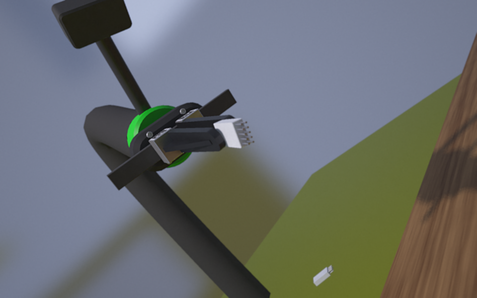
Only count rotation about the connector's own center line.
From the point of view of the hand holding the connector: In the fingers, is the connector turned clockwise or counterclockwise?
counterclockwise
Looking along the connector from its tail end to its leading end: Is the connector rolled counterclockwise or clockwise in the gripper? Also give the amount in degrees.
counterclockwise, 13°
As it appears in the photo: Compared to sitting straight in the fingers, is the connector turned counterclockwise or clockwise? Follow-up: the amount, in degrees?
clockwise, 13°
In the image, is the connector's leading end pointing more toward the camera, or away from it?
toward
